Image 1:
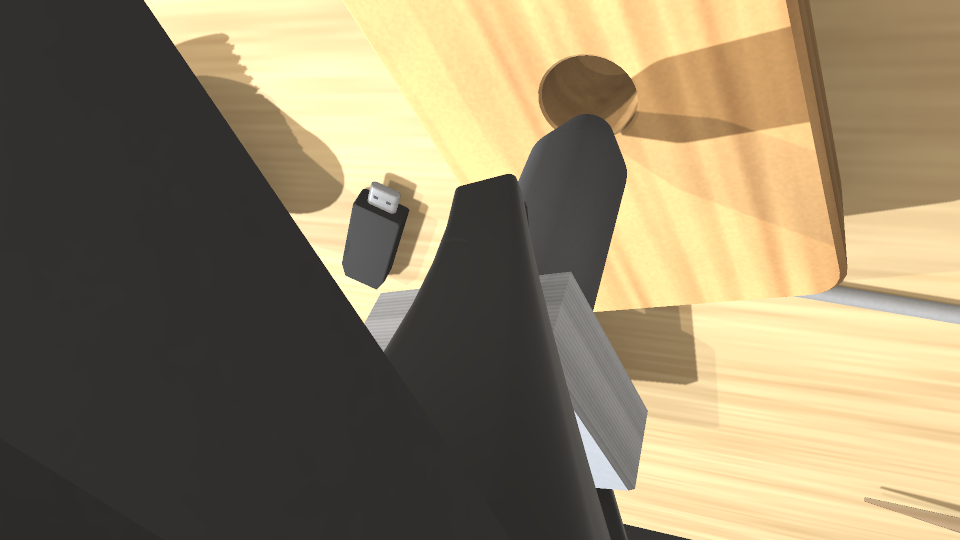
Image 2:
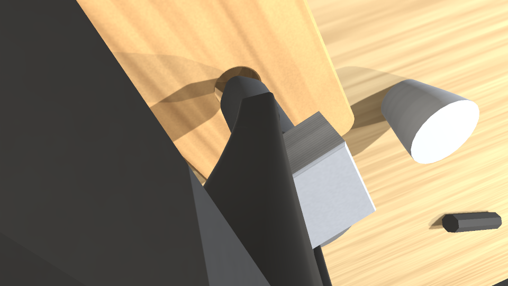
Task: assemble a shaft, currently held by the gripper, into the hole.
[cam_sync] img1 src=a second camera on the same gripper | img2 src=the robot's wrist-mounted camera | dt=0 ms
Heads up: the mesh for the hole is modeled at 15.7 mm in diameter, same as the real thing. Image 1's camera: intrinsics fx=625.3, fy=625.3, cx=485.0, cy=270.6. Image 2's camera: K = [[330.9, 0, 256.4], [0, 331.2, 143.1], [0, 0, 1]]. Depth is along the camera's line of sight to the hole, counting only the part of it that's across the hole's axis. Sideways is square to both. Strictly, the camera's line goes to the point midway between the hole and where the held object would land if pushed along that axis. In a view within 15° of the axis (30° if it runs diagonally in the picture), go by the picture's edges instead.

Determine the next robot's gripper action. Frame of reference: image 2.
Shift the shaft 3.5 mm further from the camera. Then guide it straight in.
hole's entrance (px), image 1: (588, 101)
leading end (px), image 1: (588, 135)
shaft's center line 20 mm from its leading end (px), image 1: (560, 219)
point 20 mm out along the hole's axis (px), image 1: (559, 180)
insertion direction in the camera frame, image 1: [0.30, -0.73, 0.61]
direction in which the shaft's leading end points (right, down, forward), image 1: [0.30, -0.73, 0.61]
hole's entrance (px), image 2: (238, 89)
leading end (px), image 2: (237, 87)
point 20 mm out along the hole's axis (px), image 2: (256, 121)
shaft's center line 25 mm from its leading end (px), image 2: (262, 132)
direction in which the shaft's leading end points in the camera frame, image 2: [-0.31, -0.59, 0.75]
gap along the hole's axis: 4.3 mm
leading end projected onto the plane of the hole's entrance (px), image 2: (233, 81)
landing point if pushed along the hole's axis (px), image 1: (594, 119)
